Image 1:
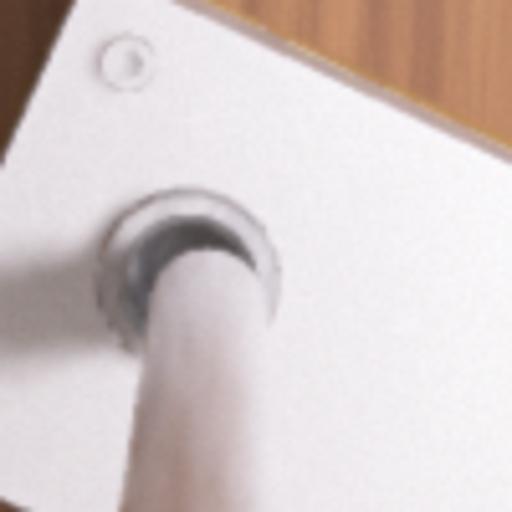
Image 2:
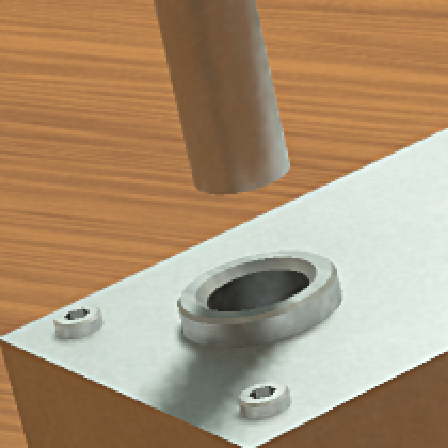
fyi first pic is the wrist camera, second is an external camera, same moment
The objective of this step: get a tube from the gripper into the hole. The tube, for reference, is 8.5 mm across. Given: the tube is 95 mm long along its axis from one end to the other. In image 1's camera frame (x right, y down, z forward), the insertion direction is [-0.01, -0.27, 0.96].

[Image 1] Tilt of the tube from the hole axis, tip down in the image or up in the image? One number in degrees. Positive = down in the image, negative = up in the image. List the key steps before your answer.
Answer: Tip at [207, 306]
50 mm back along its center line: [199, 468]
If it were straight, that would be at [200, 450]
The difference has a component of 18.2 px down in the image
At about 17.2 px/mm, that's 18.2 / 17.2 = 1.1 mm
Its tail end leans asin(1.1 / 50) = 1° that way, so its tip points up in the image
=> -1
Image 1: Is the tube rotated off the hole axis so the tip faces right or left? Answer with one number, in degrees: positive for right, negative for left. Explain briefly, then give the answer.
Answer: Tip at [207, 306]
50 mm back along its center line: [199, 468]
If it were straight, that would be at [200, 450]
The difference has a component of 0.6 px left
At about 17.59 px/mm, that's 0.6 / 17.59 = 0.0 mm
Its tail end leans asin(0.0 / 50) = 0° that way
=> 0
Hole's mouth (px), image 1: [188, 284]
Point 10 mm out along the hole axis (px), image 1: [186, 305]
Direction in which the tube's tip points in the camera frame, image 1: [-0.01, -0.29, 0.96]
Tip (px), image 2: [241, 174]
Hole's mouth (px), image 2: [256, 284]
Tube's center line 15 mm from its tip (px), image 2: [206, 11]
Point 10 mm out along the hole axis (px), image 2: [231, 179]
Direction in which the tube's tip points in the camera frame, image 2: [0.19, 0.86, 0.46]
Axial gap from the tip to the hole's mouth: 9.8 mm
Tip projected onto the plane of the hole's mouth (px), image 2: [265, 276]
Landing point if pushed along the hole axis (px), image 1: [208, 285]
